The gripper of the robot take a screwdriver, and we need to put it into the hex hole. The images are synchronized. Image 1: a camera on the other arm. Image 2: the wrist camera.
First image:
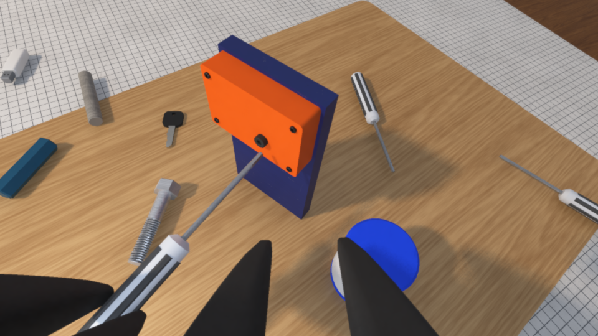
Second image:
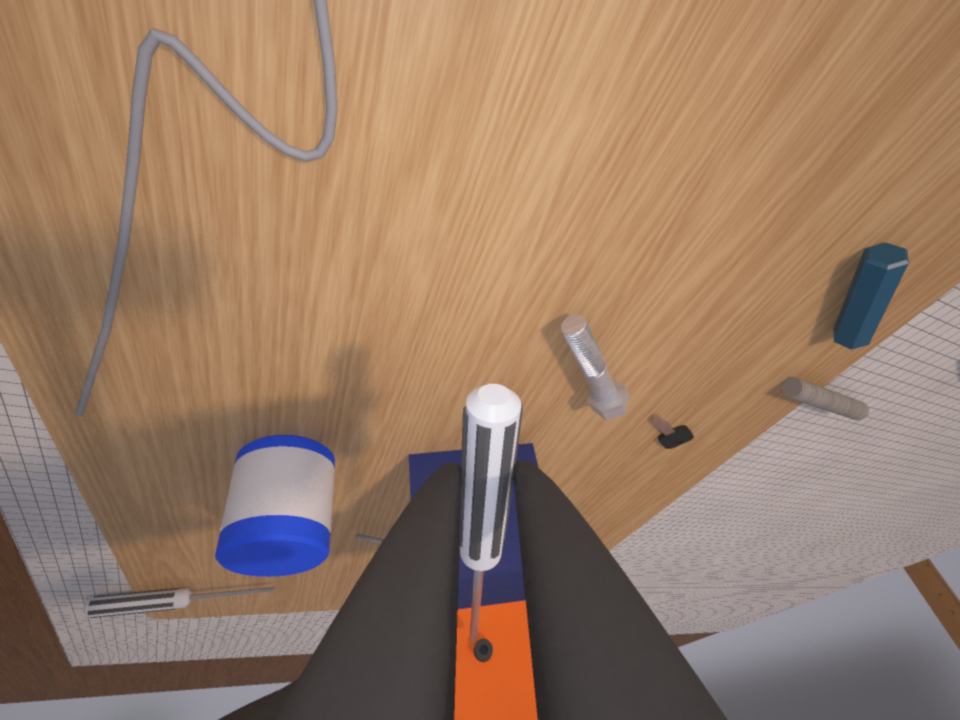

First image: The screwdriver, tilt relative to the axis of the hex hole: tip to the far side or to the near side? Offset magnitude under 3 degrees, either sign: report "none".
near side
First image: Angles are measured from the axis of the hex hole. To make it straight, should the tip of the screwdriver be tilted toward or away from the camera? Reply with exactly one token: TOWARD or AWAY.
AWAY
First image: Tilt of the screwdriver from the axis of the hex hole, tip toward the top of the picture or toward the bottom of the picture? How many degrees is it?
4 degrees up
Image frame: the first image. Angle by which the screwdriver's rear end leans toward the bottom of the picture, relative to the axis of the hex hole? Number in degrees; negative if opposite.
4
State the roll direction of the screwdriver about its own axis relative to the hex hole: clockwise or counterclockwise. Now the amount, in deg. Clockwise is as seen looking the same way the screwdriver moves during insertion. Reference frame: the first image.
Unclear from this view: somewhere between 15 degrees clockwise and 14 degrees counterclockwise. I'd look again from closer, or from another side.
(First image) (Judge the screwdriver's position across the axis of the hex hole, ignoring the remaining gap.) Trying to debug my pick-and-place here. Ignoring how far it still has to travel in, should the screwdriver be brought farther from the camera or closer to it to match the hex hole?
Closer
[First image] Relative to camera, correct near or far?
Near
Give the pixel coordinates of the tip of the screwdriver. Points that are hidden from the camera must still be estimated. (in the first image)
(261, 153)
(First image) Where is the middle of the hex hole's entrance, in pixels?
(258, 143)
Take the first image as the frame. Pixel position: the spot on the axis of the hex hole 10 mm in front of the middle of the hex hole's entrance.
(247, 153)
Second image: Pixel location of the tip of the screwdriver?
(473, 638)
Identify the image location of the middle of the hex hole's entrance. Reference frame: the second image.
(483, 649)
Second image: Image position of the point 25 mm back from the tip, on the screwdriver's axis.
(475, 610)
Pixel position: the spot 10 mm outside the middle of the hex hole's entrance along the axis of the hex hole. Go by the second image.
(485, 644)
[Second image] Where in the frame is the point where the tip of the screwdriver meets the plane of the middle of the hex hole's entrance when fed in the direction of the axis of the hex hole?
(472, 639)
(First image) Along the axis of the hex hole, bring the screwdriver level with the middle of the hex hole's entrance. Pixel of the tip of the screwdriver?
(264, 150)
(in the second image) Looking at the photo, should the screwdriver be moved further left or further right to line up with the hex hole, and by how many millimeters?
Further right, 4.7 mm
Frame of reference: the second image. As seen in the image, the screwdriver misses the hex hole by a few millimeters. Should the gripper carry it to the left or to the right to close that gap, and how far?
To the right, 4.7 mm
